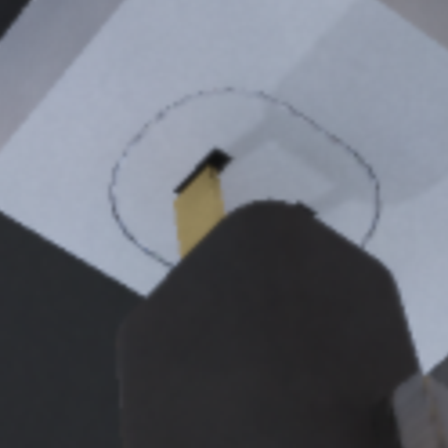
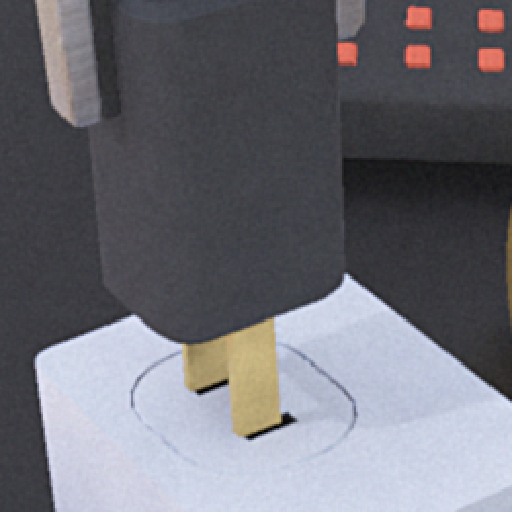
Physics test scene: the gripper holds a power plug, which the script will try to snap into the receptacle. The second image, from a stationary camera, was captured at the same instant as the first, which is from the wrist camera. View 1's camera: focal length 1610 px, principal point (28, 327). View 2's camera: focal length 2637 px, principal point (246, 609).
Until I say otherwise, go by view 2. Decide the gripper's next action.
Move the power plug 0.001 m right and 0.001 m to the far side. Then guide it straight in.

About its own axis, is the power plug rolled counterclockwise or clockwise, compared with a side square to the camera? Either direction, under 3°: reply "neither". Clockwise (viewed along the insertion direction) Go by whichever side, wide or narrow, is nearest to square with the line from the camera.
Counterclockwise

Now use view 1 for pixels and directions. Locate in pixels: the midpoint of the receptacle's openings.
(245, 201)

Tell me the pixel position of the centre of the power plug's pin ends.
(236, 212)

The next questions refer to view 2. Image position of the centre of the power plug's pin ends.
(232, 406)

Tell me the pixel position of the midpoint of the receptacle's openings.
(242, 403)

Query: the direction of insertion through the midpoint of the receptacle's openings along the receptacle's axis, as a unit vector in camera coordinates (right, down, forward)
[0.07, 0.77, 0.63]

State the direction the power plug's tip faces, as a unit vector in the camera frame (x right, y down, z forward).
[0.05, 0.77, 0.63]

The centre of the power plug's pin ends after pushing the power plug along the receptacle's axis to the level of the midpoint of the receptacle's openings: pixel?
(232, 407)

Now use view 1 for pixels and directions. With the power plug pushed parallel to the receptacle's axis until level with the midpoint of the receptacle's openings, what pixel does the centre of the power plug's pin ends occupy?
(236, 211)

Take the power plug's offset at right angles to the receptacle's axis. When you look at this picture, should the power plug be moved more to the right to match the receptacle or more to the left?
right

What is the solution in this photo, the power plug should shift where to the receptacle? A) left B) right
B

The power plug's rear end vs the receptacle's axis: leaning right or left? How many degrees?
Right, 0.9°
